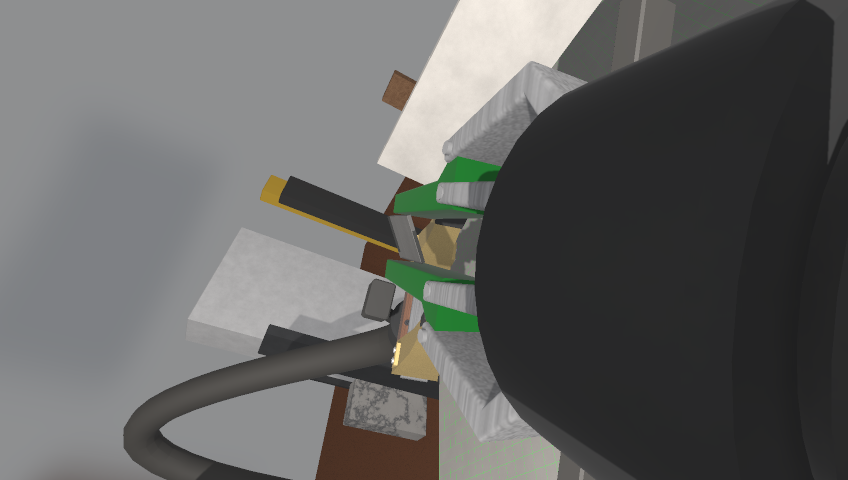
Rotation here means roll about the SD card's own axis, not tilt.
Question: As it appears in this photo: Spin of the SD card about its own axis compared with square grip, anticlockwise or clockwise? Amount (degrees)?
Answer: anticlockwise, 26 degrees
